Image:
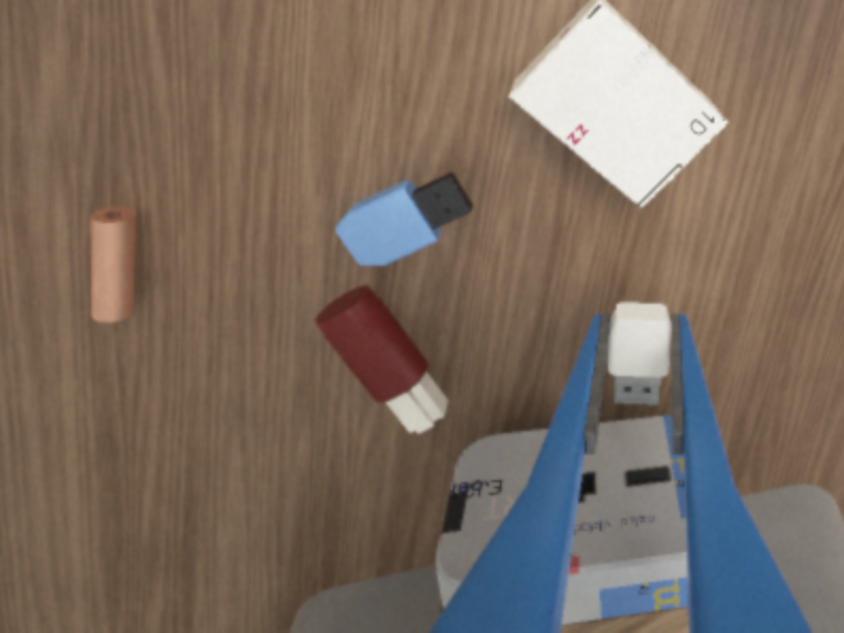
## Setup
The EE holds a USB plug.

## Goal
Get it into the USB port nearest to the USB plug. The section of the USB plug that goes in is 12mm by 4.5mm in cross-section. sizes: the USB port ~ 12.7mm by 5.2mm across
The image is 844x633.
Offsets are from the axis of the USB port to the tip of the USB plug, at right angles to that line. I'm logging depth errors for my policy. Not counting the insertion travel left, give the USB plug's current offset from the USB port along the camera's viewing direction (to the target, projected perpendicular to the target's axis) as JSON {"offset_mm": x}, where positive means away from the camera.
{"offset_mm": 1.6}
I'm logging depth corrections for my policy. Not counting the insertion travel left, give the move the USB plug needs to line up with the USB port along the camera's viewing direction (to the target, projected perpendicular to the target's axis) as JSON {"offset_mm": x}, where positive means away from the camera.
{"offset_mm": -1.6}
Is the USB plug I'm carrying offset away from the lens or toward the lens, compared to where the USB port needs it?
It's offset away from the lens.
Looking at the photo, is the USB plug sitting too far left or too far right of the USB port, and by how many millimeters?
Too far left, 2.3 mm
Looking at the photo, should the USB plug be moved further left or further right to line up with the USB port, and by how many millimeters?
Further right, 2.3 mm
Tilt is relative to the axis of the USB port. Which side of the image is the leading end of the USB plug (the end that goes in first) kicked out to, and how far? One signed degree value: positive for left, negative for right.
4°
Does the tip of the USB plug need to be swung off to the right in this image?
Yes.
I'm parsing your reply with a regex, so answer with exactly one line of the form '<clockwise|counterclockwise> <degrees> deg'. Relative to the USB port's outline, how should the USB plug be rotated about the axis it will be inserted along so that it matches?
counterclockwise 7 deg
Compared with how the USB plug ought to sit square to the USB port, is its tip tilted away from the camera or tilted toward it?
Away from the camera
